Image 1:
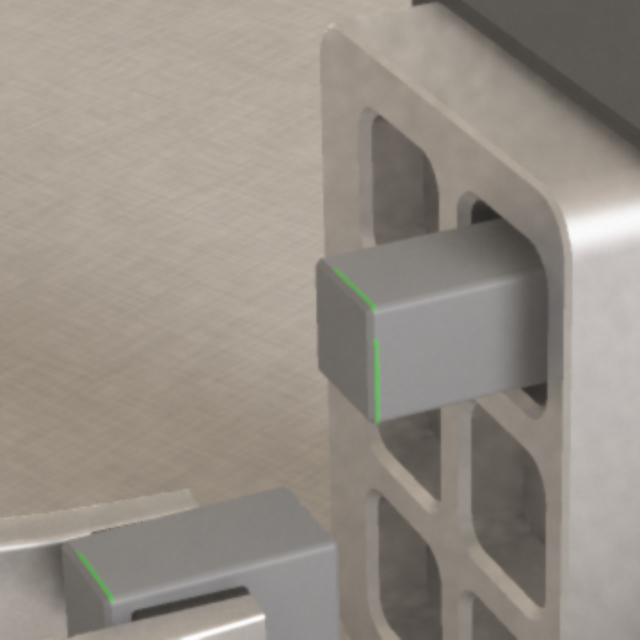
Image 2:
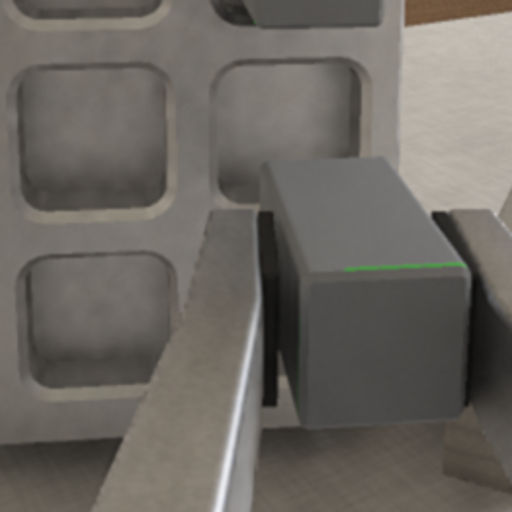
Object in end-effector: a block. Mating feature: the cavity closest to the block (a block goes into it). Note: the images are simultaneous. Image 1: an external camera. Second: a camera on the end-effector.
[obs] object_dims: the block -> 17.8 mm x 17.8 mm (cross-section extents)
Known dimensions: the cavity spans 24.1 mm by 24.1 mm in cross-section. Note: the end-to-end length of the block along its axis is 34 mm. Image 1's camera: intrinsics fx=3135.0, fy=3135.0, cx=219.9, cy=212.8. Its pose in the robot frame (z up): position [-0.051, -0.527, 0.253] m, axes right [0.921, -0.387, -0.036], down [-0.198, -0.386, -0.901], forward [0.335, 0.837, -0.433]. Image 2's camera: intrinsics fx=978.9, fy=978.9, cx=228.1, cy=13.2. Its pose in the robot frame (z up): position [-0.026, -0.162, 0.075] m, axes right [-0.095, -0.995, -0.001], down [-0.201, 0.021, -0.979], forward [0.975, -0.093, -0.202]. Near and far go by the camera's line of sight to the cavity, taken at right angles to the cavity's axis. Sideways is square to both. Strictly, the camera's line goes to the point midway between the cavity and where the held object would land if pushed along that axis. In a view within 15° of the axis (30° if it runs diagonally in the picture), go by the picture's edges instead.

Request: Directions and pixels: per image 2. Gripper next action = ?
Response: It's lined up and straight, so slide it straight in.
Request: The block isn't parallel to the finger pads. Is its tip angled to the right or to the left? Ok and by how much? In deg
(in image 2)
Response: Left, 5°
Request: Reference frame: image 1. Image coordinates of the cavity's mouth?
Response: [500, 507]
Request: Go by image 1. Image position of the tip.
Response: [314, 566]
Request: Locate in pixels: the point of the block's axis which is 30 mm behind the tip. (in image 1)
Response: [113, 618]
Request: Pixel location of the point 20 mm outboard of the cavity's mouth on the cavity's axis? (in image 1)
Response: [373, 540]
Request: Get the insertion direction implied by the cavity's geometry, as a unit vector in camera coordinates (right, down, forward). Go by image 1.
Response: [0.92, -0.20, 0.33]
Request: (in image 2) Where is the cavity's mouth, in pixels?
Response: [290, 137]
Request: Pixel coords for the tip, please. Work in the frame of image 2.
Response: [323, 218]
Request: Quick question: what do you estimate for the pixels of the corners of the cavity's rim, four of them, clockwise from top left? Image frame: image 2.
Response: [218, 68], [364, 65], [360, 203], [218, 208]
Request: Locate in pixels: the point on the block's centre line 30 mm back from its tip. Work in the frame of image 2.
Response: [376, 331]
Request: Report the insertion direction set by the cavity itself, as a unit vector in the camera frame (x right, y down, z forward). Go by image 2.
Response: [-0.09, -0.20, 0.98]
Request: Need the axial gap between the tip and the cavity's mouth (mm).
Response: 28.9 mm
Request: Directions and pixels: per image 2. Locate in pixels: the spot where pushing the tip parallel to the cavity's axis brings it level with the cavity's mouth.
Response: [290, 147]
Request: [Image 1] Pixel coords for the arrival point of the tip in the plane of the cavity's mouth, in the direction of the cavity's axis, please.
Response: [500, 518]
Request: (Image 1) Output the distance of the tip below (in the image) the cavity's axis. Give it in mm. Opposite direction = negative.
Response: 1.4
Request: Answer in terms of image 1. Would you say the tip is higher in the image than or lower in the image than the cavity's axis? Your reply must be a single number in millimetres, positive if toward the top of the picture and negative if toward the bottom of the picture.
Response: -1.4
